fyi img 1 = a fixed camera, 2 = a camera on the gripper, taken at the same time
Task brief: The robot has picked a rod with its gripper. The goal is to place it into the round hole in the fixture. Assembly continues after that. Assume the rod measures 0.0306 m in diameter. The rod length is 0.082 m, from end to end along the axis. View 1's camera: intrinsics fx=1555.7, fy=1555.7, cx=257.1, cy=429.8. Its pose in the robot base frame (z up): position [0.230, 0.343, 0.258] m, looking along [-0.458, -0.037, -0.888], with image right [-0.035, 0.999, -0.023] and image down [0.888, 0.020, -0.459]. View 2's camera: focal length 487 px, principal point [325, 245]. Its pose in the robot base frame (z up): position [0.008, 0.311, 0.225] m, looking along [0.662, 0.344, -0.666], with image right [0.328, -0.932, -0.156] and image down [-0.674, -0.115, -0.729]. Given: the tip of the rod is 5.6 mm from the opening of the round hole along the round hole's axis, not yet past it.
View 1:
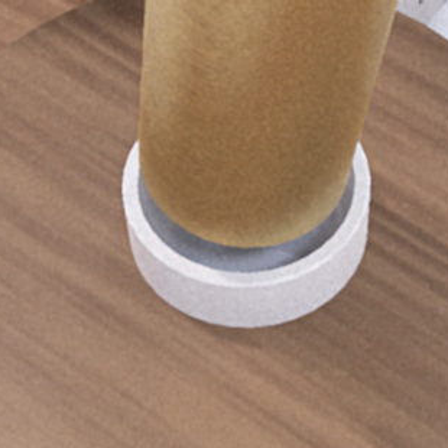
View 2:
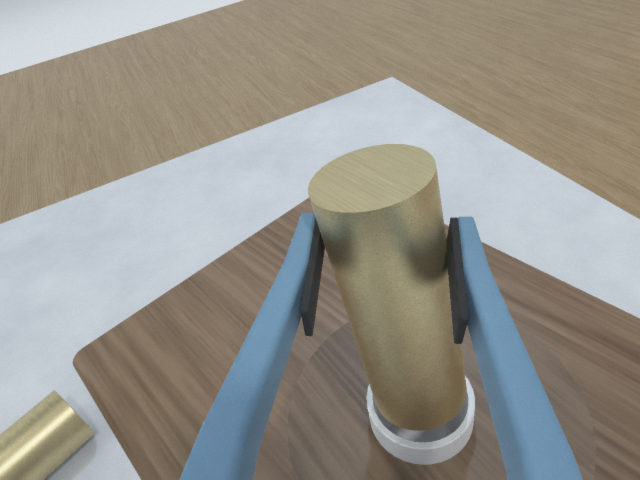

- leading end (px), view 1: [244, 154]
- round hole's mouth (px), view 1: [246, 180]
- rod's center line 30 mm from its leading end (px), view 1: [266, 22]
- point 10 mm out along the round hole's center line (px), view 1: [243, 138]
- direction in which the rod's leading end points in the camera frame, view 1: [-0.10, 0.40, 0.91]
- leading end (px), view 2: [419, 388]
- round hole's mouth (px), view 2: [419, 396]
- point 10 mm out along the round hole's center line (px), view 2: [418, 380]
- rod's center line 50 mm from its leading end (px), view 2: [393, 277]
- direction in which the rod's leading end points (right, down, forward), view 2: [0.25, 0.78, 0.57]
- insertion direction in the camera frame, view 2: [0.16, 0.73, 0.67]
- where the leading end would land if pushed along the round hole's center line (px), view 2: [419, 397]
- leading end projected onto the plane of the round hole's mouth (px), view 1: [245, 178]
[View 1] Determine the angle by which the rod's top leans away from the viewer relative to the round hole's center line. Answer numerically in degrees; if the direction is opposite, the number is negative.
-4
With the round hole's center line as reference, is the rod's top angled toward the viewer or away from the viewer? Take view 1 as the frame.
toward
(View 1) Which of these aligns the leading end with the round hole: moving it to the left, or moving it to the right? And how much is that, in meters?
right, 0.0001 m
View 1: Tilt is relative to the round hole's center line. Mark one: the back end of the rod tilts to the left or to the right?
right
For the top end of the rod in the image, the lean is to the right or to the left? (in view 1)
right
